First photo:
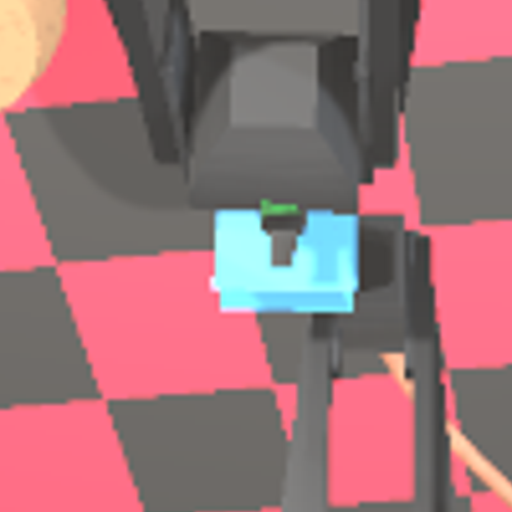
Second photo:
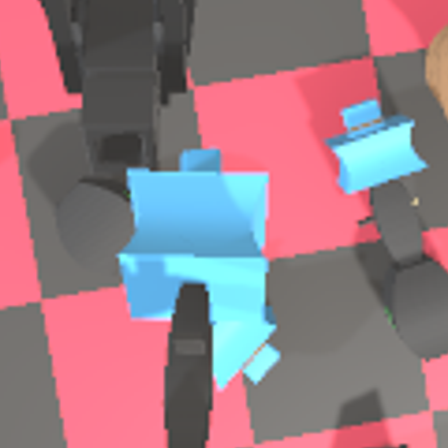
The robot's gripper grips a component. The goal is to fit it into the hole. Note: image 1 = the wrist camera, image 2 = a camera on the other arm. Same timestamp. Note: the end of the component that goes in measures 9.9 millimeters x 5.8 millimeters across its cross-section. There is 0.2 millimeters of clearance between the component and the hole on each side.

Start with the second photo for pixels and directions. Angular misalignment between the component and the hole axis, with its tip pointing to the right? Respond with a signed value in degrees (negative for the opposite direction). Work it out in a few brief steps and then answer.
Tip at (202, 163)
30 mm back along its center line: (190, 365)
If it were straight, that would be at (201, 366)
The difference has a component of 11.4 px to the left
At about 7.64 px/mm, that's 11.4 / 7.64 = 1.5 mm
Its rear end leans asin(1.5 / 30) = 3° that way, so its tip points to the right
So: 3
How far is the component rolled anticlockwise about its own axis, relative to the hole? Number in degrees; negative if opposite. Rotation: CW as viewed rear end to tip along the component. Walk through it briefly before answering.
Across its tip, its midline runs from (183, 163) to (221, 164)
Matched to the hole, that would run from (183, 163) to (221, 164)
So it's rolled about 0°
So: 0
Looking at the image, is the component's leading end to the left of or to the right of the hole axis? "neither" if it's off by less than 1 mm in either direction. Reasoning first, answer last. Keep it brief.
Tip at (202, 163), hole at (120, 151)
Gap along the axis ≈ 1.9 mm
Pushed straight in, it lands at (202, 152)
Its miss has a component of 81.4 px to the right
Scale that way ≈ 6.83 px/mm
Offset = 81.4 / 6.83 = 11.9 mm
So: right
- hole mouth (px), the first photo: (370, 257)
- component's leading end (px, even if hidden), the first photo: (290, 249)
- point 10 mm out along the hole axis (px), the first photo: (368, 238)
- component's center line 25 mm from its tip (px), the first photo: (285, 202)
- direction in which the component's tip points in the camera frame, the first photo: [-0.05, 0.34, 0.94]
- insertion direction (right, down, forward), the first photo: [-0.01, 0.37, 0.93]
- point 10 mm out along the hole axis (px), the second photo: (117, 213)
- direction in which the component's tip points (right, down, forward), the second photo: [0.02, -0.81, 0.58]
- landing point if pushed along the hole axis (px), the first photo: (291, 252)
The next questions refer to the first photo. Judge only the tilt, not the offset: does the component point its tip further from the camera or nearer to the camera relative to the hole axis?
further
